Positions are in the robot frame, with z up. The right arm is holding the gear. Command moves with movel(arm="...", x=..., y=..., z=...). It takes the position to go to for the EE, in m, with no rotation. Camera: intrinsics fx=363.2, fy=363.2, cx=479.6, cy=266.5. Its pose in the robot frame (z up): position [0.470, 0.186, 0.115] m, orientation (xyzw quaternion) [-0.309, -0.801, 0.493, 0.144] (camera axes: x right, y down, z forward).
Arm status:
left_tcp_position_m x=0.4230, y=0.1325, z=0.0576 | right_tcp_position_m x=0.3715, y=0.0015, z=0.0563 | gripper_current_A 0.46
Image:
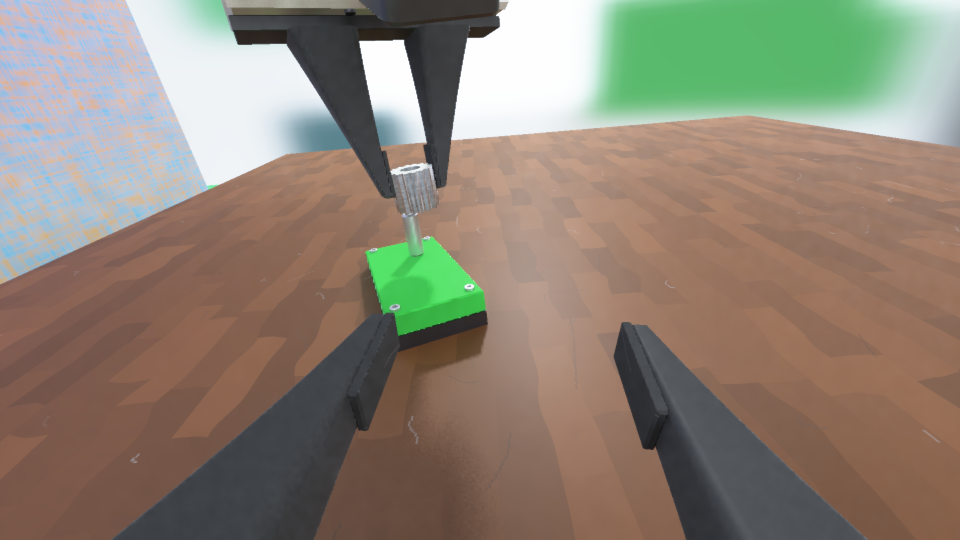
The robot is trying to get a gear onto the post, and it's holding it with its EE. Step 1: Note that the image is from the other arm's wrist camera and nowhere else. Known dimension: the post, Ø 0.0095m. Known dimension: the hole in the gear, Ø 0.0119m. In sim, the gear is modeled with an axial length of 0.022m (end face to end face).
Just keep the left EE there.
movel(arm="left", x=0.4230, y=0.1325, z=0.0576)
